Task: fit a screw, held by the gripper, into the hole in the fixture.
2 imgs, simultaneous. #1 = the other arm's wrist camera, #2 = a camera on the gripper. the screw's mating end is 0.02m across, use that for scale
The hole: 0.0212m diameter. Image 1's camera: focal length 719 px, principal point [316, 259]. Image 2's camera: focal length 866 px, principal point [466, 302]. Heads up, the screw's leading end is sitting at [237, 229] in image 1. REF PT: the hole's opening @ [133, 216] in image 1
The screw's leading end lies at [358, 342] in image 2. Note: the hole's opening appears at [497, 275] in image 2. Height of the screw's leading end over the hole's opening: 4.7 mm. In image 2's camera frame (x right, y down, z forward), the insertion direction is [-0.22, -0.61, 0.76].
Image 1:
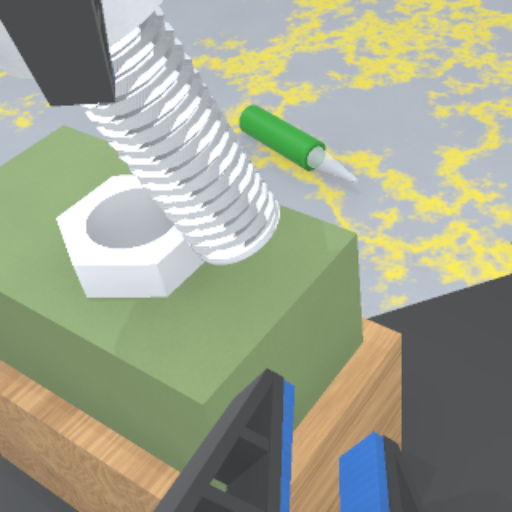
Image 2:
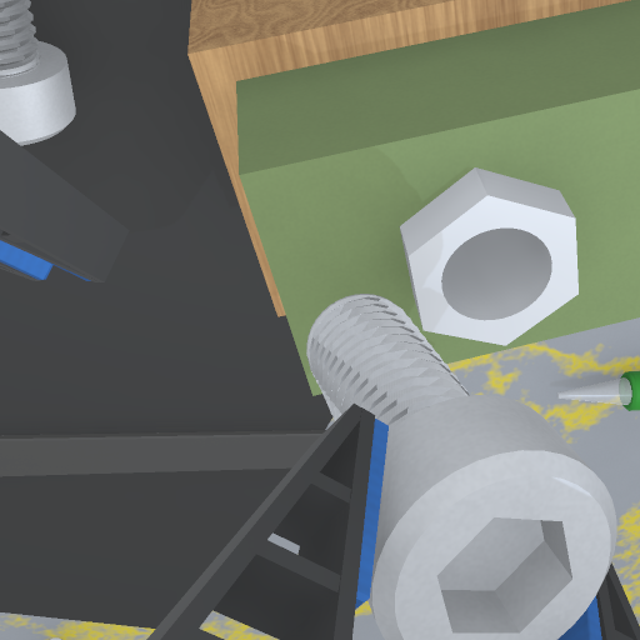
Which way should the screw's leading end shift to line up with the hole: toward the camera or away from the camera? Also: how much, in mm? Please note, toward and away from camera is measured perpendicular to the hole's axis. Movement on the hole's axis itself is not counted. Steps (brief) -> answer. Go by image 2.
Image 2: tip at [358, 342], hole at [497, 275]
Image 1: tip at [237, 229], hole at [133, 216]
Let g be the gap along the axis, d the offset away from image 2's camera, and s the offset to the right in image 2
s ≈ -27.9 mm
In image 2 it looks 1.5 mm out along the axis: 0.64 g + 0.76 d + 0.1 s = 1.5
In image 1 it looks 18.9 mm across the axis (right is positive): 0.78 d - 0.63 s = 18.9
Solving: g = 4.7 mm, d = 1.7 mm
So: toward, 1.7 mm
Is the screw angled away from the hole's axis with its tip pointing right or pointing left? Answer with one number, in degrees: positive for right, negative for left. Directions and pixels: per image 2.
-12
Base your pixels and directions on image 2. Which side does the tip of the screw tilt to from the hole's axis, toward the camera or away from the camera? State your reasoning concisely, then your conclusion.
If it were straight, the screw would be seen about 41° from end-on
It's seen about 28° from end-on
Its back end leans 41 - 28 = 13° toward the camera, so its tip points away from the camera
So: away
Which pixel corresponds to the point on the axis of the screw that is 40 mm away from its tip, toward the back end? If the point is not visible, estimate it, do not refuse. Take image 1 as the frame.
[130, 73]
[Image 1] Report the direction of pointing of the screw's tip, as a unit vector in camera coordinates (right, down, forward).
[0.36, 0.61, 0.70]
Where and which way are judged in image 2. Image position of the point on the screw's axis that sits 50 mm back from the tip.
[454, 493]
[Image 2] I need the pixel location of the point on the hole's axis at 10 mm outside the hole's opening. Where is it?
[511, 309]
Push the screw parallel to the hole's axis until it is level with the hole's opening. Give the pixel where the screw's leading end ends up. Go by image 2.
[355, 325]
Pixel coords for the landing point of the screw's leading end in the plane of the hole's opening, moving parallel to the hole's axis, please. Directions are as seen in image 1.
[241, 246]
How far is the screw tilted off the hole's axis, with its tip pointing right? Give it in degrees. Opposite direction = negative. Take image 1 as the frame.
18
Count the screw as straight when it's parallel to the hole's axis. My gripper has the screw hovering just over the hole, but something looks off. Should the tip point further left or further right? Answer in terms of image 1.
Further left.
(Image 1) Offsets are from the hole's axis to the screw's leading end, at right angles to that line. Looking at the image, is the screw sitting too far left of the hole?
No
